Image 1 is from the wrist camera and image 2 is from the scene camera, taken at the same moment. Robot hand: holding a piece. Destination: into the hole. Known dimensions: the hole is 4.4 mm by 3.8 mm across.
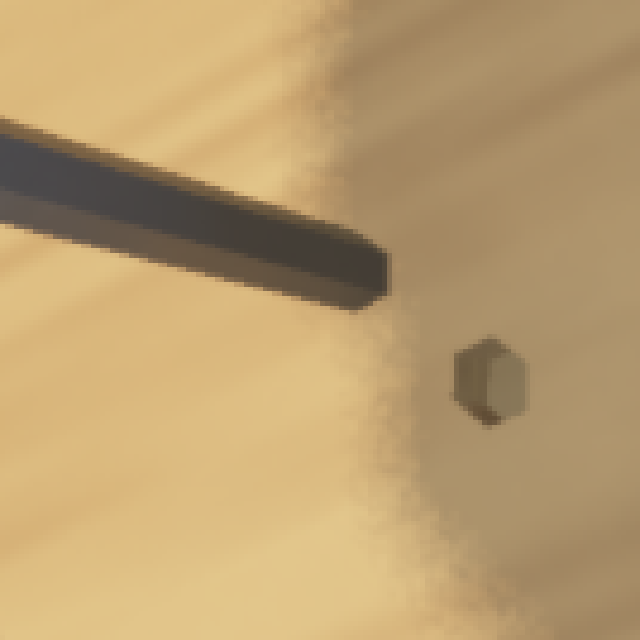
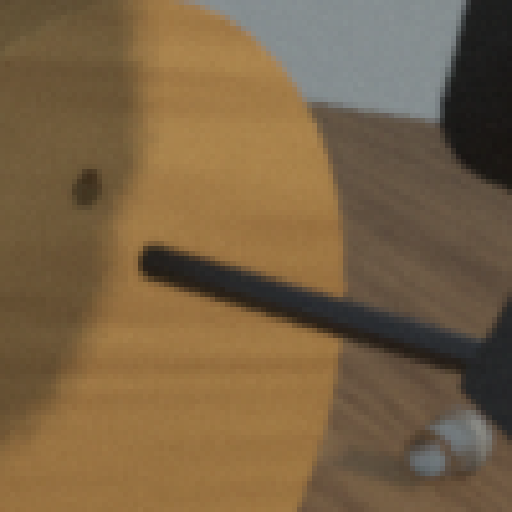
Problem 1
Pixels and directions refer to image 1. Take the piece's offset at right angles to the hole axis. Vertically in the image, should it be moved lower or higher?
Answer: Lower
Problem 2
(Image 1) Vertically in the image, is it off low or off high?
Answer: High
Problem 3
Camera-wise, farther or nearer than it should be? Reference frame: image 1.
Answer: Farther
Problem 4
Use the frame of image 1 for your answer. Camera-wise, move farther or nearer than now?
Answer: Nearer
